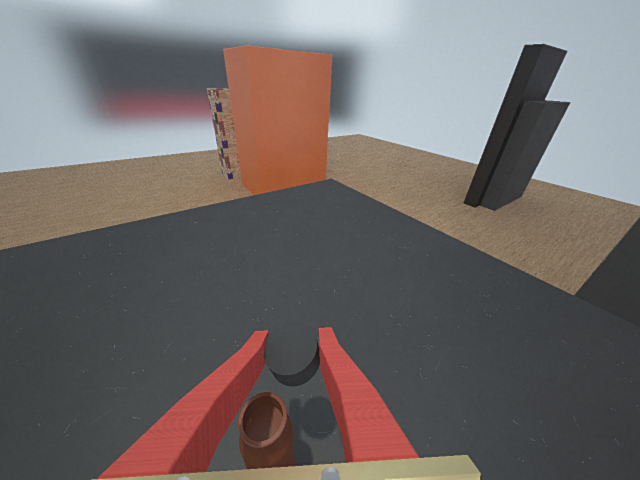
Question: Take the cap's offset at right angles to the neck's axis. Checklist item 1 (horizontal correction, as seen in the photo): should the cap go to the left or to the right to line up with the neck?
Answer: Left

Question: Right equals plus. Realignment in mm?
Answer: -22.9 mm

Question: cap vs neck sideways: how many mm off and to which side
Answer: 22.9 mm, right

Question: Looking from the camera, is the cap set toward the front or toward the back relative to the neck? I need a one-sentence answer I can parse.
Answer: It is set toward the back.

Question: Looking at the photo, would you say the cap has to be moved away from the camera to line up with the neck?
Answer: No

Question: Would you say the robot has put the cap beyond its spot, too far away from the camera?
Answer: Yes

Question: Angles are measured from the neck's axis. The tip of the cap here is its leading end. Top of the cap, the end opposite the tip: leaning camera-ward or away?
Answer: Camera-ward

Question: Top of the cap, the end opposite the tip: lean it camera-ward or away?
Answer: Away

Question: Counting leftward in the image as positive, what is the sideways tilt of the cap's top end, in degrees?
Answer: 11.2°

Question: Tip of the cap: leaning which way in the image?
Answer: Right

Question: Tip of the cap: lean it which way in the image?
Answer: Left
